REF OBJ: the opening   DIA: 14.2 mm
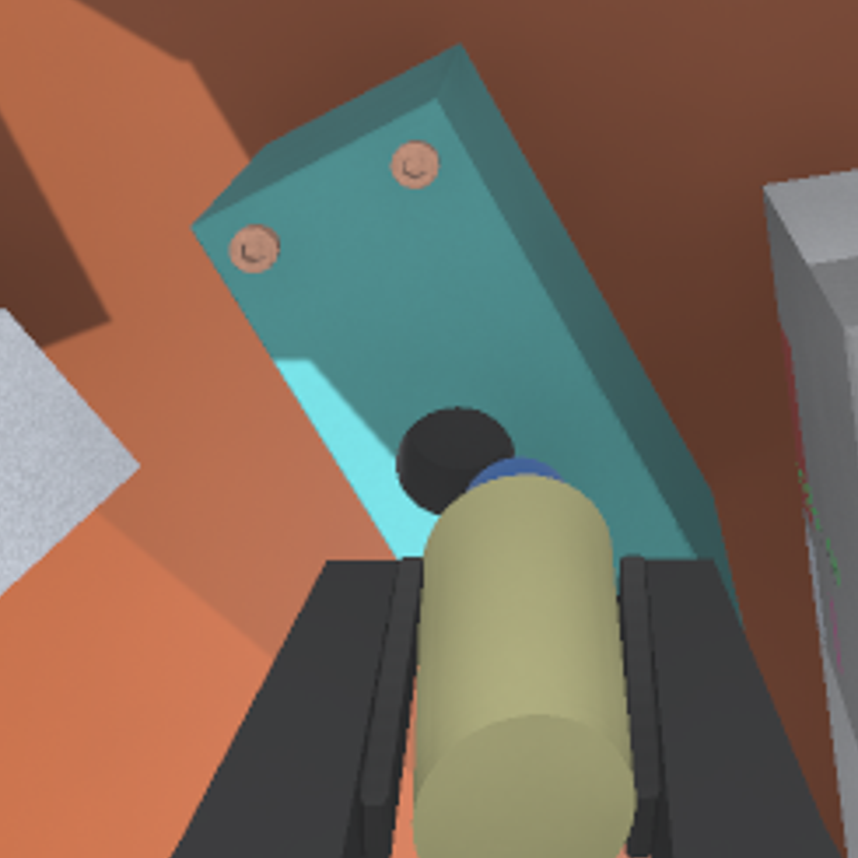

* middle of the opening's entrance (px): [456, 462]

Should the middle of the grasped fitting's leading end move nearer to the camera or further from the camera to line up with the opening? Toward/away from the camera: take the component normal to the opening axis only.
nearer

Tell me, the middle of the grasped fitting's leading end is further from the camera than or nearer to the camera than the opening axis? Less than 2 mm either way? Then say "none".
none
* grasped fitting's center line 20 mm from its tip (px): [520, 638]
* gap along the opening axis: 6.1 mm
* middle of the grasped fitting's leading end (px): [516, 505]

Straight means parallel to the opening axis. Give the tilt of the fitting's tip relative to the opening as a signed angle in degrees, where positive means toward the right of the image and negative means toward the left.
-3°

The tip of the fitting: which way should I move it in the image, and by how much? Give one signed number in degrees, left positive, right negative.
-3°
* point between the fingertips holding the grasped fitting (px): [521, 585]
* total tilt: 3 deg
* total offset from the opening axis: 7.6 mm
